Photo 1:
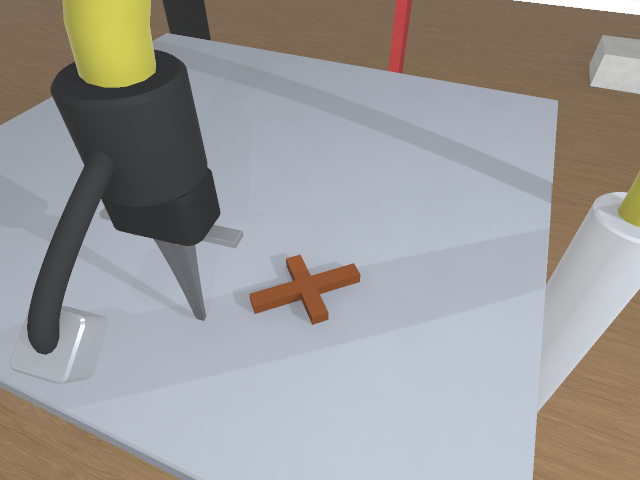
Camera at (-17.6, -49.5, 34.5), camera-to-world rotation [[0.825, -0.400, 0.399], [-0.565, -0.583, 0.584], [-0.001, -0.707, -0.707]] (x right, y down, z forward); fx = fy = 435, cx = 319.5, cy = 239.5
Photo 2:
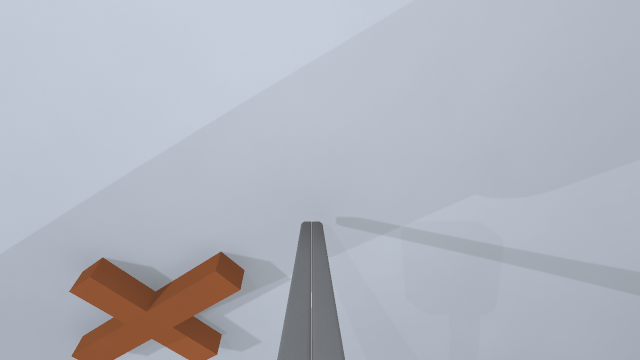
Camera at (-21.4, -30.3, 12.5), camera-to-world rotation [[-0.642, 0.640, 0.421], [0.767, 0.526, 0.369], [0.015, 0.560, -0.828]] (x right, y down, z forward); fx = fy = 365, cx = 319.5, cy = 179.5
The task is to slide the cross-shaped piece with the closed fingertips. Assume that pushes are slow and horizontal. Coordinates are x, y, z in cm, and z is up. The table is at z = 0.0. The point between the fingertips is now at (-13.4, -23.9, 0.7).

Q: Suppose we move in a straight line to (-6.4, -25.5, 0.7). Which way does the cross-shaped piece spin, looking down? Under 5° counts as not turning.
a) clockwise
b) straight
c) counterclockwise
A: b

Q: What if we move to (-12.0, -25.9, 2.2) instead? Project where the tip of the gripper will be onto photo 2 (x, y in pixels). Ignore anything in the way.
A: (248, 246)

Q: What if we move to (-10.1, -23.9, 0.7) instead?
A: (265, 267)
